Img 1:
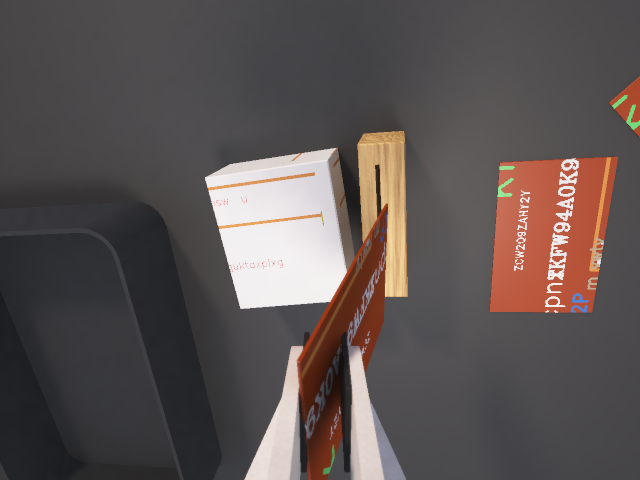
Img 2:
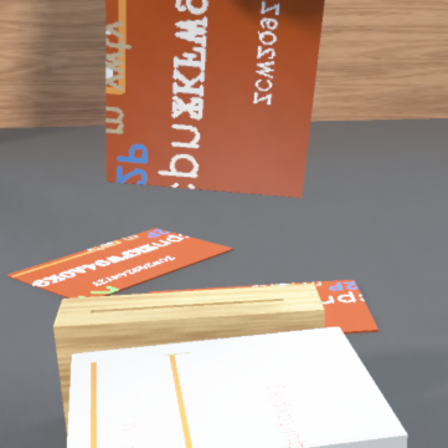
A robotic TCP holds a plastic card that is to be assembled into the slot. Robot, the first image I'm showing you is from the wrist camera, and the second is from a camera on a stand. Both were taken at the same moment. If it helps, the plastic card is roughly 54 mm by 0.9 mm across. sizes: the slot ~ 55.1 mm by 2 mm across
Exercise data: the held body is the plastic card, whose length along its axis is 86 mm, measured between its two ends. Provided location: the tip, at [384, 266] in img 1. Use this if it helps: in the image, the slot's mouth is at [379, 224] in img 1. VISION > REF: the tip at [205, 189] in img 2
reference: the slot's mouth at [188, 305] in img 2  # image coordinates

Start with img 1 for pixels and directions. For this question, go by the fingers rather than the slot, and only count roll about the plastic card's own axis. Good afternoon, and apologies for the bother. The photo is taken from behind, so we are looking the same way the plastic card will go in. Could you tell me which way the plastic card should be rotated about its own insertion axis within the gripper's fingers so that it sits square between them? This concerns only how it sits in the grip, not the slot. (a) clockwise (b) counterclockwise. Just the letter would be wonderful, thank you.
a
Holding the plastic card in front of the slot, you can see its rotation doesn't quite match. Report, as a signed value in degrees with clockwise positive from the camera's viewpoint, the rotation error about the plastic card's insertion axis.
+4.4 degrees
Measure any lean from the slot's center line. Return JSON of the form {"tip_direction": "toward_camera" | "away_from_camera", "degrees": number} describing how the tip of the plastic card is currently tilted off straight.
{"tip_direction": "toward_camera", "degrees": 7.3}
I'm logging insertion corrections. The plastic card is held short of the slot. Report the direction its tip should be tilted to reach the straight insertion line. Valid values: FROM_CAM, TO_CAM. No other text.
FROM_CAM
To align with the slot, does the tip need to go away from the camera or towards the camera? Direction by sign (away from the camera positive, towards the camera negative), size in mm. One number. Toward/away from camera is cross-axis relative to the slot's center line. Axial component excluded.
-6.4
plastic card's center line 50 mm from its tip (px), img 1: [349, 348]
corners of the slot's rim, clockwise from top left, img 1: [375, 165], [379, 165], [383, 277], [379, 277]
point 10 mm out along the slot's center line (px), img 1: [378, 231]
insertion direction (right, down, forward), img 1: [0.15, -0.37, 0.91]
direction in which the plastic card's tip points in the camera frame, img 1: [0.33, -0.46, 0.82]
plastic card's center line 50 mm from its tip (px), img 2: [215, 7]
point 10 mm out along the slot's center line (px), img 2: [185, 272]
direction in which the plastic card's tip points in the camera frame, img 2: [-0.11, 0.85, 0.52]
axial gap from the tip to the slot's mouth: 32.9 mm
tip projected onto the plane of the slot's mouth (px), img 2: [211, 300]
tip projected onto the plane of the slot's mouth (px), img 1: [386, 237]
